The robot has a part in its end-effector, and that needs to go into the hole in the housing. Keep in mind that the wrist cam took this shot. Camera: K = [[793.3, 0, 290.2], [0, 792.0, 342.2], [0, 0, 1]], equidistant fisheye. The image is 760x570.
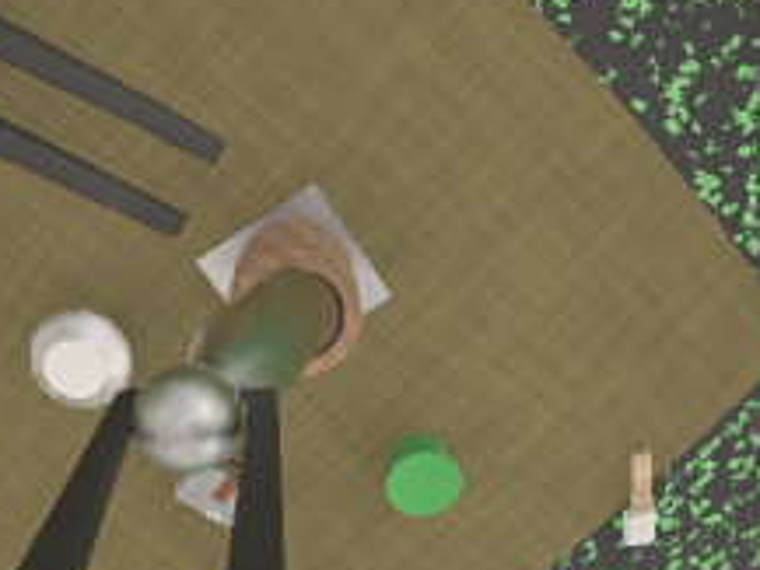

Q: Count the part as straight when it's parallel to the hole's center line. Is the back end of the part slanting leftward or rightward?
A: It slants leftward.
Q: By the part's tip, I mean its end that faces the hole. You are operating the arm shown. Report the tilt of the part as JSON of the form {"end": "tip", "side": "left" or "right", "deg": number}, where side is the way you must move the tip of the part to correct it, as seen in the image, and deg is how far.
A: {"end": "tip", "side": "left", "deg": 16.9}
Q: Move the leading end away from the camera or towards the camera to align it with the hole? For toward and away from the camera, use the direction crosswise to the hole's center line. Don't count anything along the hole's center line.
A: Away
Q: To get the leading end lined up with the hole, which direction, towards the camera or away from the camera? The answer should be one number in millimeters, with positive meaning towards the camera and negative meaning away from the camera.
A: -3.9
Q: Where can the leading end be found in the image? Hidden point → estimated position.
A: [294, 309]
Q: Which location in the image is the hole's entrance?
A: [293, 317]
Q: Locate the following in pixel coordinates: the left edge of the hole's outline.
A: [242, 316]
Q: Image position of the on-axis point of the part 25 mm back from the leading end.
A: [267, 337]
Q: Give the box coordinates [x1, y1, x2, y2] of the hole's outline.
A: [242, 267, 345, 363]
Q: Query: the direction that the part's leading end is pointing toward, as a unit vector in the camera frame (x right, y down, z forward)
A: [0.30, -0.34, 0.89]
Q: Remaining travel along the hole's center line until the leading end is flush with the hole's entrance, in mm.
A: Can't tell exactly from this far: about 0 to 14 mm. A closer look would help.
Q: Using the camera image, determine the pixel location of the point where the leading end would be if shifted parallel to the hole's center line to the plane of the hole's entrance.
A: [294, 304]
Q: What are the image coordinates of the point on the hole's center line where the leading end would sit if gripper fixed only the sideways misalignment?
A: [293, 321]
